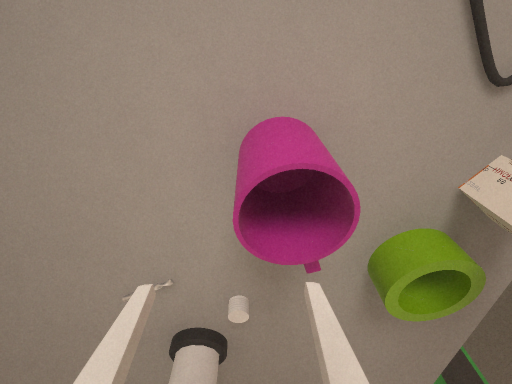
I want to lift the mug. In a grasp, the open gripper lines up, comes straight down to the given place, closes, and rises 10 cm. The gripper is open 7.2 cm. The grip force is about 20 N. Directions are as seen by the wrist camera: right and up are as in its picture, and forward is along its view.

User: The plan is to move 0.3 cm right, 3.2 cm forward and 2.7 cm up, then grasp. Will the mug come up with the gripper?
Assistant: No

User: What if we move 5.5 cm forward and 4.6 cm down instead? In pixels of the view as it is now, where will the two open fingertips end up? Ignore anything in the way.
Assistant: [186, 324] and [289, 322]

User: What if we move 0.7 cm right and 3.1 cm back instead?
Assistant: [138, 322] and [340, 319]
